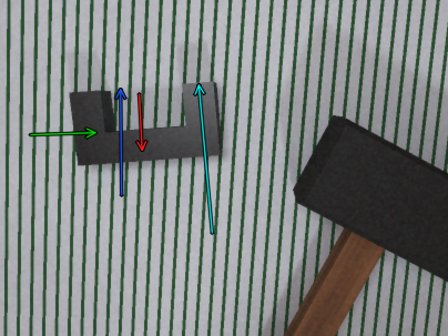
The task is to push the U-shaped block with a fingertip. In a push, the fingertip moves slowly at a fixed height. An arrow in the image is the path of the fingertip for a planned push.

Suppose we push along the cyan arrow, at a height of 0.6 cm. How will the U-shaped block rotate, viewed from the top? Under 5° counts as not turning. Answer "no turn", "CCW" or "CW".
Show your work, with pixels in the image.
The push goes from (212, 233) to (198, 85).
In the image, it goes mostly up.
The center of mass is at (149, 130).
The push's line passes right of the center of mass.
Pushing up, right of the center of mass, turns it counterclockwise.
Answer: CCW
